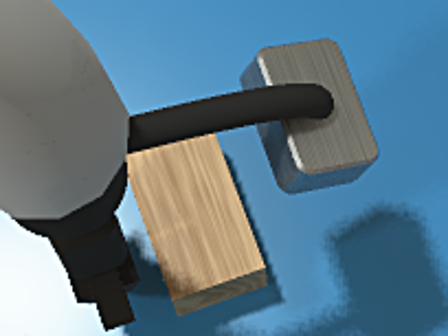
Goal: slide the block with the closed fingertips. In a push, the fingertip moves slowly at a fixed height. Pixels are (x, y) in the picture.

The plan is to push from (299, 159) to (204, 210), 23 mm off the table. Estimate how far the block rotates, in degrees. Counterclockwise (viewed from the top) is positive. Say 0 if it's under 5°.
0
